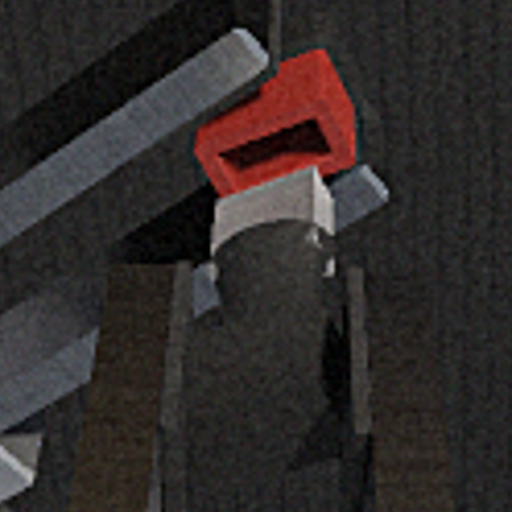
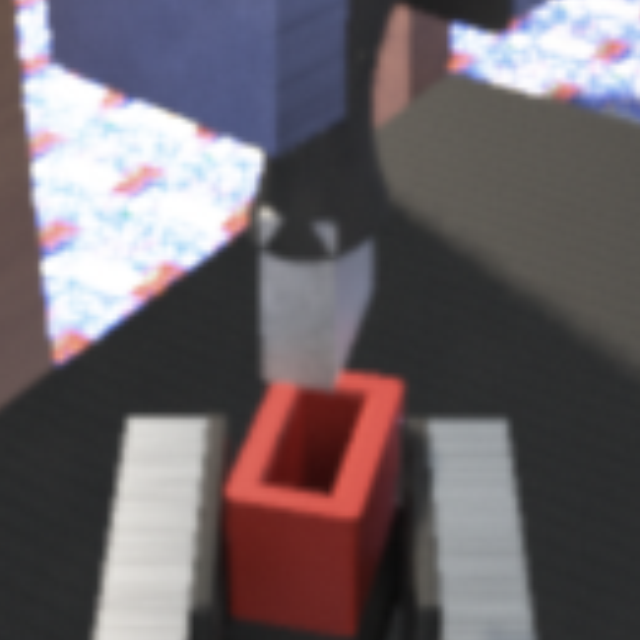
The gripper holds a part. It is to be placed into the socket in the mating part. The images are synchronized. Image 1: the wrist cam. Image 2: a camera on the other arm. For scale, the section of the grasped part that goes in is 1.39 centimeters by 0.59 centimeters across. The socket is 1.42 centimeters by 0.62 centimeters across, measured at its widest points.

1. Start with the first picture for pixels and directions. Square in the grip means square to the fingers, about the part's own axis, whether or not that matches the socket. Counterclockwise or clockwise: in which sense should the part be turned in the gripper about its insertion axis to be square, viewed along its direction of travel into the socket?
Clockwise
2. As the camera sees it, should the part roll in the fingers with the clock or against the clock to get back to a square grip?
with the clock
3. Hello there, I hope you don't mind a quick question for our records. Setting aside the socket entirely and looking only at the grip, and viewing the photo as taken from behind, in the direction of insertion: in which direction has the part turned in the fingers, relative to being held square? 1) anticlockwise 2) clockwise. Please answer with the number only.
1
